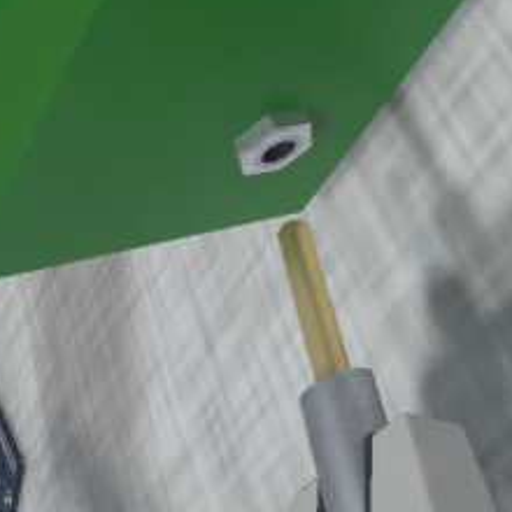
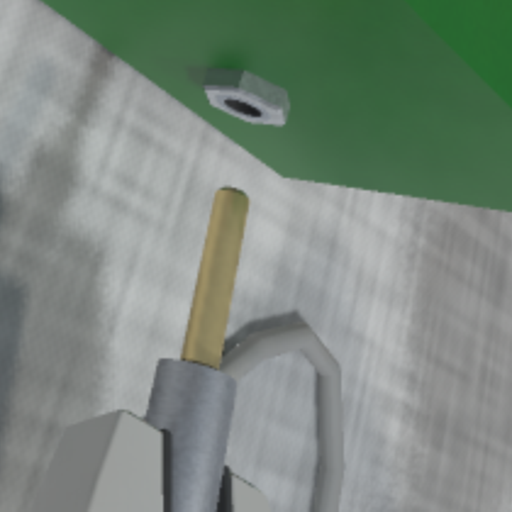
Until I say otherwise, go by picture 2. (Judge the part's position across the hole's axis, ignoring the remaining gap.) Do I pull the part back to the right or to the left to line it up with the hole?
left
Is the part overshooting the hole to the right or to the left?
right
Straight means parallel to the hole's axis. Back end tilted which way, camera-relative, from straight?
Toward the camera.
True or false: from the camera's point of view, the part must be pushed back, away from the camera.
True
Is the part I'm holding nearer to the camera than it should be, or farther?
It's nearer than it should be.
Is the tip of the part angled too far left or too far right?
Too far left
